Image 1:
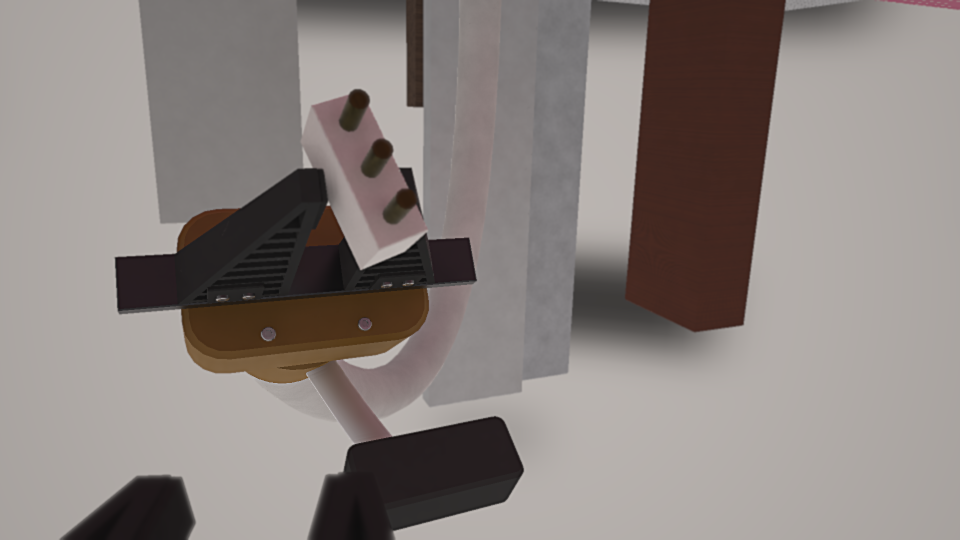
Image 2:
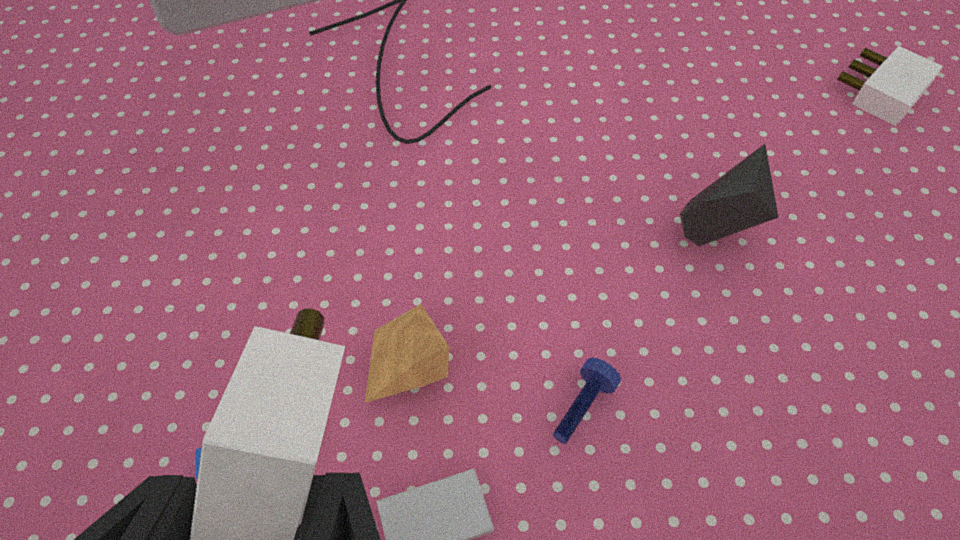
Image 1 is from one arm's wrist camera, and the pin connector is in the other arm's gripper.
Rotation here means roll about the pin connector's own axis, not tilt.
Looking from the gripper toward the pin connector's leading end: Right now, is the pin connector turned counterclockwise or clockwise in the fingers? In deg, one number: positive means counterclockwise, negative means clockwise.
-18
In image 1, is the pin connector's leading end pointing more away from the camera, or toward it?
Toward
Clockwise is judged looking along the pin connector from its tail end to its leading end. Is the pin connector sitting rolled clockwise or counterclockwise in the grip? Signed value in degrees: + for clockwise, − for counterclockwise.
18
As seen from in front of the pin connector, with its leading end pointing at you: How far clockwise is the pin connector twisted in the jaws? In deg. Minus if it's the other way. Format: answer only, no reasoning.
-18
